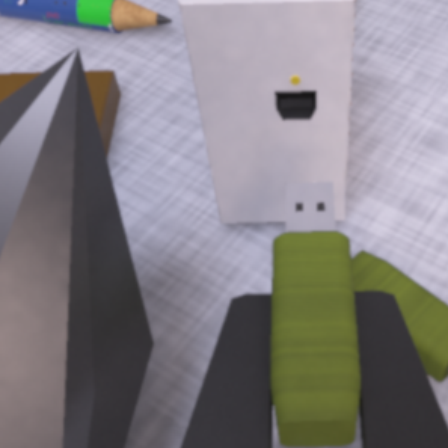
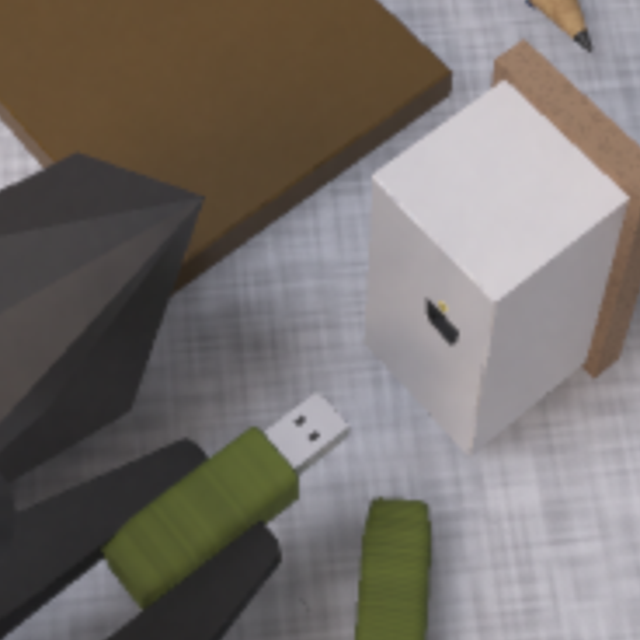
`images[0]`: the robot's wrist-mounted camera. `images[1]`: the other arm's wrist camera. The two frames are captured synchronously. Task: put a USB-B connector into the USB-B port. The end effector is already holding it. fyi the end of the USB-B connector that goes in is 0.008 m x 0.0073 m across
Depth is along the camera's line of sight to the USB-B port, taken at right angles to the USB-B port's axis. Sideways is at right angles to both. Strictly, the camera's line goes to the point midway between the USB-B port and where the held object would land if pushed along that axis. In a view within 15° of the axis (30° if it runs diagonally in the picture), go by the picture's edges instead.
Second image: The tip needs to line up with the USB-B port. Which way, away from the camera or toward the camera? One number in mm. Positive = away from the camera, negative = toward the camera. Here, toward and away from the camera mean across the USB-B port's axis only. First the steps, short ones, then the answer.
The second image: tip at [334, 416], USB-B port at [441, 324]
The first image: tip at [309, 195], USB-B port at [296, 105]
Let g be the gap along the axis, d the offset away from the second image's camera, and s the offset downward in the second image
s ≈ 1.2 mm
In the second image it looks 23.3 mm out along the axis: 0.94 g + 0.34 d = 23.3
In the first image it looks 15.3 mm out along the axis: 0.66 g + 0.71 d + 0.23 s = 15.3
Solving: g = 25.8 mm, d = -2.8 mm
=> +2.8
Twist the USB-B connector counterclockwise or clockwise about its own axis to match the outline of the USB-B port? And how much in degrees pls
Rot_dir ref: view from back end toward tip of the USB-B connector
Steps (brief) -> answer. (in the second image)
Across its tip, its midline runs from [318, 399] to [349, 434]
Matched to the USB-B port, that would run from [318, 399] to [349, 434]
So it's rolled about 0°
=> 0 degrees
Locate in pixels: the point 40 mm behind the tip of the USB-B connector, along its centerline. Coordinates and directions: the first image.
[316, 415]
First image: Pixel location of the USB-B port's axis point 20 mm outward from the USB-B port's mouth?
[297, 179]
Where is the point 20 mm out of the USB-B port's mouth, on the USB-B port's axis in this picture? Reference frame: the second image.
[352, 393]
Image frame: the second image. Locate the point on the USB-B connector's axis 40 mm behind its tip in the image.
[137, 569]
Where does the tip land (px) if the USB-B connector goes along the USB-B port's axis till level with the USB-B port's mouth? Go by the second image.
[450, 326]
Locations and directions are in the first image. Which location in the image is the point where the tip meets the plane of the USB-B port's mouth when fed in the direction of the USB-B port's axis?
[306, 96]
